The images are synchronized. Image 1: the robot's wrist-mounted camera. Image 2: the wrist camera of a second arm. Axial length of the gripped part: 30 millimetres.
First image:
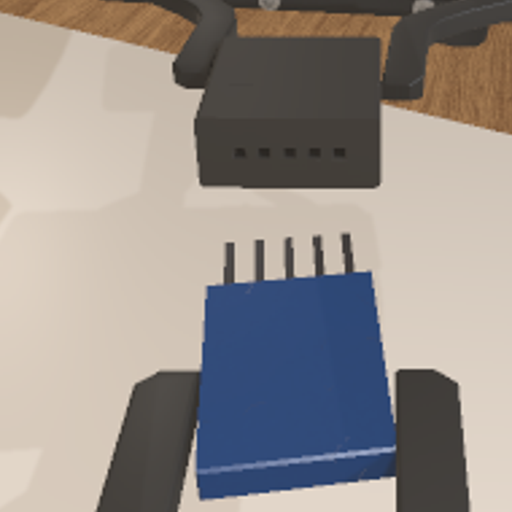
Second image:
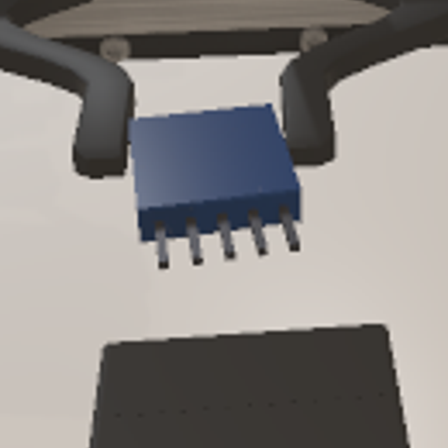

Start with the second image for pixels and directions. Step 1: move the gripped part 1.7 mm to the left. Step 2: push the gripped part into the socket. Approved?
No. That move goes the wrong way. Swing the gripped part's rear end 7° to the right and 4° nearer to the camera, pivoting on its tip. Move the gripped part 1.7 mm to the right. Then guide it straight in.
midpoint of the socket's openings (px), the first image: [288, 153]
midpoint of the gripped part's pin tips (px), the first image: [288, 240]
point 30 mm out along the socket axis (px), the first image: [263, 313]
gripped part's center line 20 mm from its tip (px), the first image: [294, 380]
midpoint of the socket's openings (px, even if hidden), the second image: [249, 382]
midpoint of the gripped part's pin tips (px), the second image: [230, 256]
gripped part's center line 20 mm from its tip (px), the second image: [210, 164]
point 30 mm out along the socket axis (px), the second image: [244, 196]
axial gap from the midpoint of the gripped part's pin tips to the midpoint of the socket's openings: 18.5 mm
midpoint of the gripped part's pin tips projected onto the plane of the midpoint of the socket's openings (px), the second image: [231, 380]
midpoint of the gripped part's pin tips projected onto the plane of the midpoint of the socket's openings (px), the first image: [300, 151]
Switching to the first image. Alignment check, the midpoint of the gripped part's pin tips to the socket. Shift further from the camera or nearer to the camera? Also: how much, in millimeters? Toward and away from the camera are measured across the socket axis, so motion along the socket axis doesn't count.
0.6 mm further
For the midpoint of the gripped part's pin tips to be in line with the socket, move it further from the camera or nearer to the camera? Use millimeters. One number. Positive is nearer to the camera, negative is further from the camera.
-0.6
